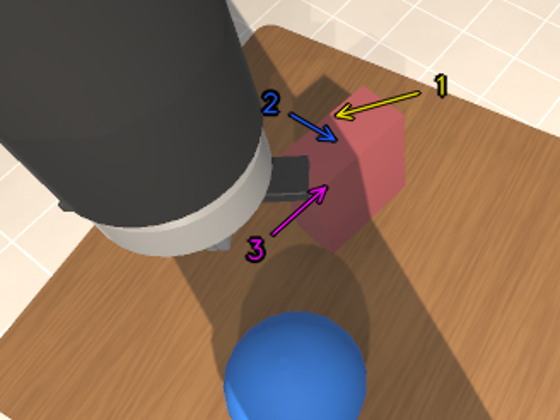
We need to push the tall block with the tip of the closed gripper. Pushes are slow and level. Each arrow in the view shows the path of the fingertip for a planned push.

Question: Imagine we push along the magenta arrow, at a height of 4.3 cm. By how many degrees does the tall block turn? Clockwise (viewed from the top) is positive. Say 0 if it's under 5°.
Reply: 0
